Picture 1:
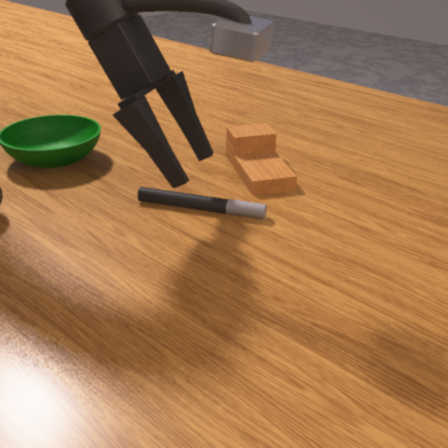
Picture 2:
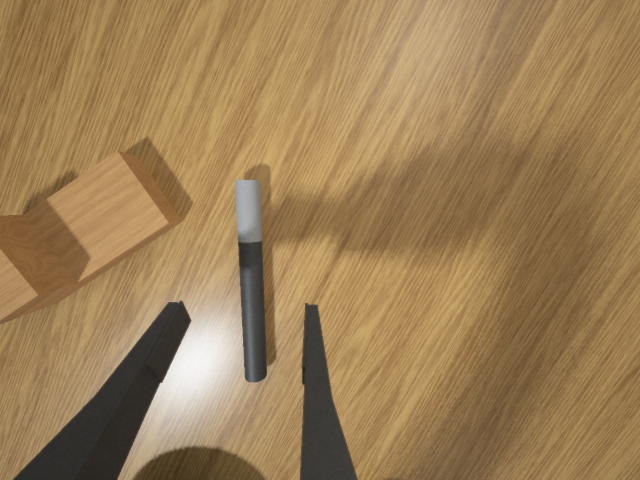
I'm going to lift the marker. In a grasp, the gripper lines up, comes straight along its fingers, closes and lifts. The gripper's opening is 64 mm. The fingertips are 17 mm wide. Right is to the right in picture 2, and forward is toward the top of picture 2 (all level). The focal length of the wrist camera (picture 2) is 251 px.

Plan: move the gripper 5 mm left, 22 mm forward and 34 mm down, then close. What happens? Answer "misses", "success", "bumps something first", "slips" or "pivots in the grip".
success

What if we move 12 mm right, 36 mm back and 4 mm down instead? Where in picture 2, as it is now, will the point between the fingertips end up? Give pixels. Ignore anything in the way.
[271, 368]

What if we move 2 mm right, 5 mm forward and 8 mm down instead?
[252, 297]

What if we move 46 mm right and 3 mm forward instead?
[330, 304]

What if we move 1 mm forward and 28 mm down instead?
[258, 292]

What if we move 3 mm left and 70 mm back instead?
[245, 425]

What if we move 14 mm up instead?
[239, 323]

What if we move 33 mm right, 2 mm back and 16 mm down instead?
[307, 303]
